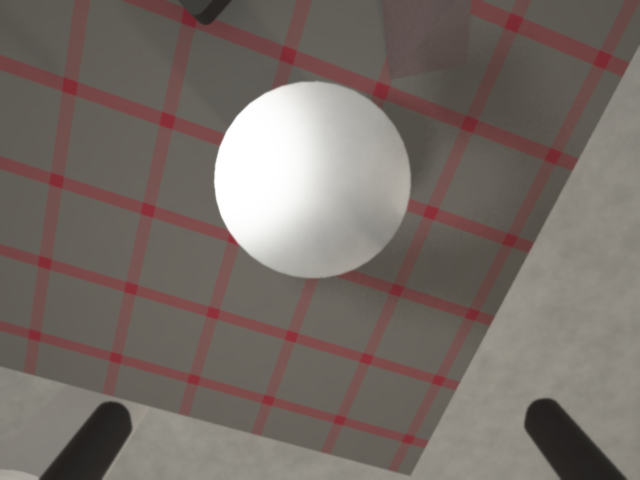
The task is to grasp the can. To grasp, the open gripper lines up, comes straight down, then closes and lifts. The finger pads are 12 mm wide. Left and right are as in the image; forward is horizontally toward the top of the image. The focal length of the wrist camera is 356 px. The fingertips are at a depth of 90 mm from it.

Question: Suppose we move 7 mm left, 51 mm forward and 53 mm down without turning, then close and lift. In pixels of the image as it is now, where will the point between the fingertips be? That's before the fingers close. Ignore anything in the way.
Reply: (304, 185)

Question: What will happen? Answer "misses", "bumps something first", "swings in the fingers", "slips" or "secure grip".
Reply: secure grip

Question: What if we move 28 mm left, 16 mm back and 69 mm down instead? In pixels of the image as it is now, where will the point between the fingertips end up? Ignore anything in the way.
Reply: (262, 330)

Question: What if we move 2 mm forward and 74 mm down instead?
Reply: (323, 287)
